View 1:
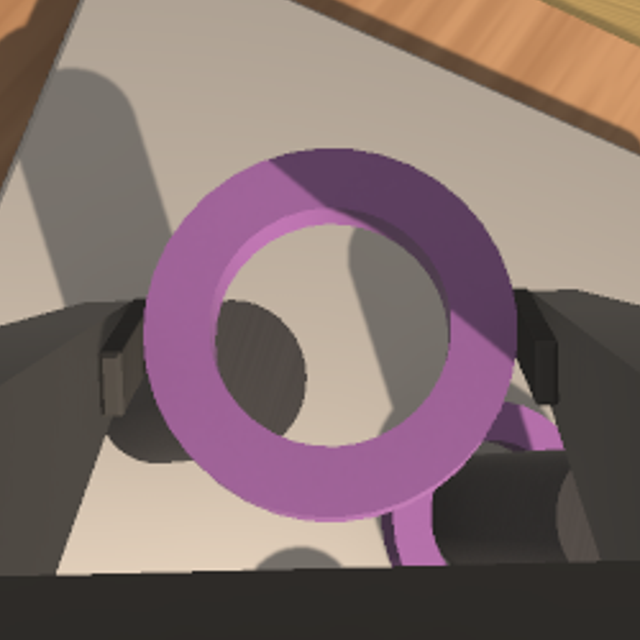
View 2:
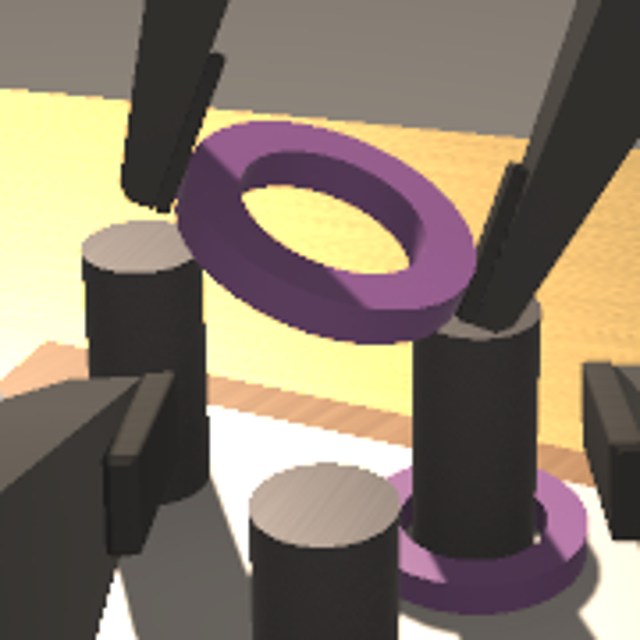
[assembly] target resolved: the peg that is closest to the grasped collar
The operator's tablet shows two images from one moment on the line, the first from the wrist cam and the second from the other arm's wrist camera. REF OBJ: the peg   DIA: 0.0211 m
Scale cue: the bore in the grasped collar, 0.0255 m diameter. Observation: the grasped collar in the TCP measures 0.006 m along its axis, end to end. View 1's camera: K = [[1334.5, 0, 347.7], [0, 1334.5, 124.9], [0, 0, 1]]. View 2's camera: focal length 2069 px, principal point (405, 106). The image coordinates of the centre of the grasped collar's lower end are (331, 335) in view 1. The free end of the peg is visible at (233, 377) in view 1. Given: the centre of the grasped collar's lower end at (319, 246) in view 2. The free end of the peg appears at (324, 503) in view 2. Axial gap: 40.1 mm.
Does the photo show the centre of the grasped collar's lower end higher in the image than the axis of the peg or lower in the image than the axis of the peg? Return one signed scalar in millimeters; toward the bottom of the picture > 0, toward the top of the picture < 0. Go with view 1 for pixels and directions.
-1.2
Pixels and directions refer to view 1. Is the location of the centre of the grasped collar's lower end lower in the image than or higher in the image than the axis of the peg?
Higher
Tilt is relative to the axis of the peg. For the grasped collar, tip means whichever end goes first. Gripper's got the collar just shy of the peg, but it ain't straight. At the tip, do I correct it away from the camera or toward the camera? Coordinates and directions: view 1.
Toward
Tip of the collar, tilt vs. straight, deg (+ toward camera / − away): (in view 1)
-18°
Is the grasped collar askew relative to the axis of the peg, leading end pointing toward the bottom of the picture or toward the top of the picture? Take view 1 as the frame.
Down
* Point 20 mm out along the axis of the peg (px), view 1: (276, 364)
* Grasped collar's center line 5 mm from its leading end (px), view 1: (330, 325)
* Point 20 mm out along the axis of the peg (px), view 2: (322, 376)
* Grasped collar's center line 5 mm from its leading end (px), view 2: (331, 216)
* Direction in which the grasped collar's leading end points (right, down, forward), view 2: [-0.35, 0.81, 0.47]
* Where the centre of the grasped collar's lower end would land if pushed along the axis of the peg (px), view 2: (322, 508)
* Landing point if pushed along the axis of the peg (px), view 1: (234, 367)
